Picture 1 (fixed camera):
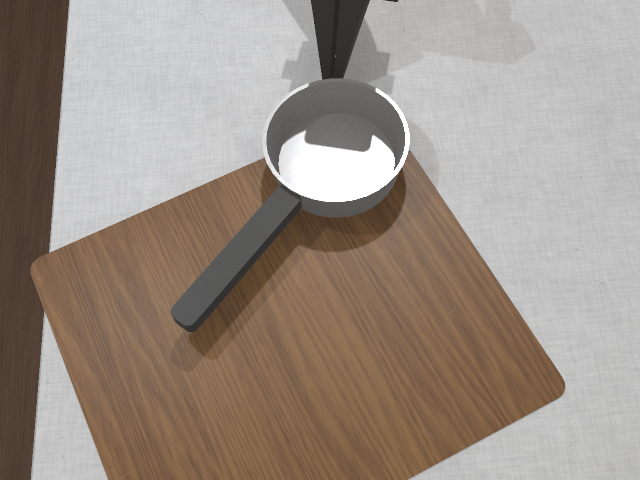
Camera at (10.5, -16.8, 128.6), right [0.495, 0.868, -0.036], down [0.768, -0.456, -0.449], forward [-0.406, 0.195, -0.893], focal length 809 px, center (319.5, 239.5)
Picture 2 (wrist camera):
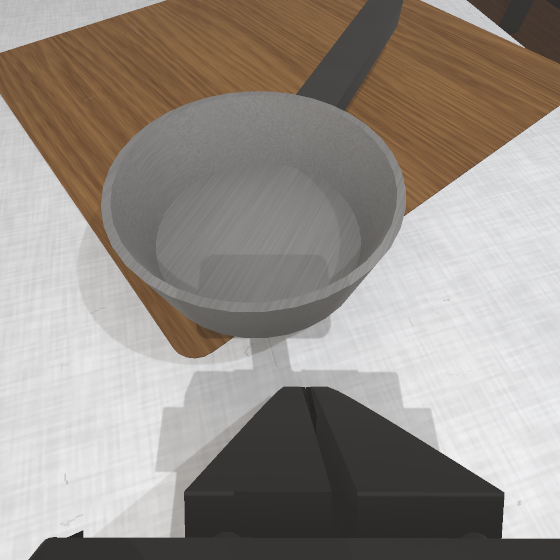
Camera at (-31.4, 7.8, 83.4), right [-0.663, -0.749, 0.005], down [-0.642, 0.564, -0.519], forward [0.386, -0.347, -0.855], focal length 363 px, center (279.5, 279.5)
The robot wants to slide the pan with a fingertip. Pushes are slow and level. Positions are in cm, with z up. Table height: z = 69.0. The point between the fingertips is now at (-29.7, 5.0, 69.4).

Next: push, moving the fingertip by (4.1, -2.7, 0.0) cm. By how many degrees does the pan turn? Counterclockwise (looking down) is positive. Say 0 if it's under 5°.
0
